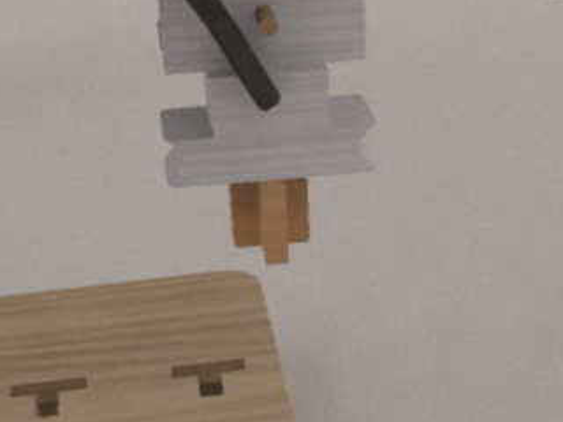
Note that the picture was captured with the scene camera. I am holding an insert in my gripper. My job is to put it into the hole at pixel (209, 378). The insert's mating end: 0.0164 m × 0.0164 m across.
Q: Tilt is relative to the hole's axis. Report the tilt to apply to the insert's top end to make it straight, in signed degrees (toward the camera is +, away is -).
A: -2°
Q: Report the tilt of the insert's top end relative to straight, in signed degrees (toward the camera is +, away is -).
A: +2°
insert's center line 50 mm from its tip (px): x=261, y=16
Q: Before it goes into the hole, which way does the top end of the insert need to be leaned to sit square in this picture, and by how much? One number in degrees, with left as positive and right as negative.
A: 2°
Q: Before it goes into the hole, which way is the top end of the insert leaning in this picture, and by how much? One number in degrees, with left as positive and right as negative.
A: -2°
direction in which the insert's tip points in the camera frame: [0.04, 0.87, 0.49]
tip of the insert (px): x=273, y=249
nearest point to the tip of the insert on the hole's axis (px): x=195, y=259
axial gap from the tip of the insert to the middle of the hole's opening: 28.8 mm
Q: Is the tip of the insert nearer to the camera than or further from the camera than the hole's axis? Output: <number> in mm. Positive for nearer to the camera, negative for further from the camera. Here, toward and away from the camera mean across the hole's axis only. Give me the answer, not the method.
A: -1.1
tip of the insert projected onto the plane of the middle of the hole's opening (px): x=284, y=369
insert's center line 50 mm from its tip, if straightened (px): x=252, y=15
